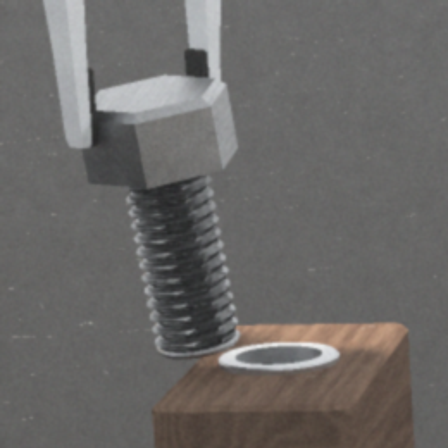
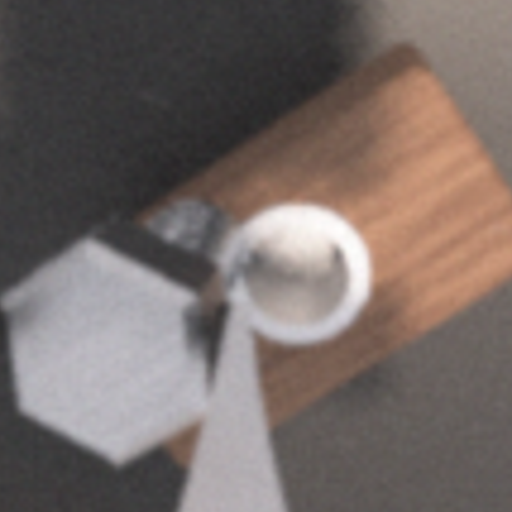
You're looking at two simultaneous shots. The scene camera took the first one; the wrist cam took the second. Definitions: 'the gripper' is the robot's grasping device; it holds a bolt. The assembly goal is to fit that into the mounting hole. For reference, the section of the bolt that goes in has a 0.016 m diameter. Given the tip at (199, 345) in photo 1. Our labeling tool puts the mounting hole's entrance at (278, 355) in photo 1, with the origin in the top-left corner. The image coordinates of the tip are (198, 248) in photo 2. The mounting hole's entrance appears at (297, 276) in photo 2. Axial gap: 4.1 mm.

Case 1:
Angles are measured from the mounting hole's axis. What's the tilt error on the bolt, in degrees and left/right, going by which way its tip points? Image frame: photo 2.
9° right
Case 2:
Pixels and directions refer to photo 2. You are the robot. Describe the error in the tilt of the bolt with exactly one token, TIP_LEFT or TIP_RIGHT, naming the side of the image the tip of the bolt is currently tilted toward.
TIP_RIGHT
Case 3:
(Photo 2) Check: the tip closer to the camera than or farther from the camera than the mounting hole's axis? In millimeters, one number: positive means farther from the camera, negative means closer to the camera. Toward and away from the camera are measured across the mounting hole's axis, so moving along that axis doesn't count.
-3
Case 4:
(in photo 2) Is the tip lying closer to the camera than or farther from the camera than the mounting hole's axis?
closer
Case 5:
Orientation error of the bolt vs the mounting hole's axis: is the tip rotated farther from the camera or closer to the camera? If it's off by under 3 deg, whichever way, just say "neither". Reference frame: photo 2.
neither
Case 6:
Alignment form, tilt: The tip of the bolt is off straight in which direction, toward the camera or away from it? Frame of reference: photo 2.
The tip is off straight by 2° toward the camera.
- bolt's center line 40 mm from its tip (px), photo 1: (159, 141)
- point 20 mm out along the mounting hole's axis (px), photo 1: (272, 251)
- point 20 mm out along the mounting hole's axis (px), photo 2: (295, 317)
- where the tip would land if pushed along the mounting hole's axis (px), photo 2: (200, 241)
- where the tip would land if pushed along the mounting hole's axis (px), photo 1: (200, 367)
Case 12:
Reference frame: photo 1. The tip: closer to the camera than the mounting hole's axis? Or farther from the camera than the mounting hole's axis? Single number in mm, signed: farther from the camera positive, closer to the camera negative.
-6
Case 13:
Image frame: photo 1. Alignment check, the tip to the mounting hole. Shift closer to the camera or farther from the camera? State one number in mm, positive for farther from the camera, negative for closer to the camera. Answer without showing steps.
+6
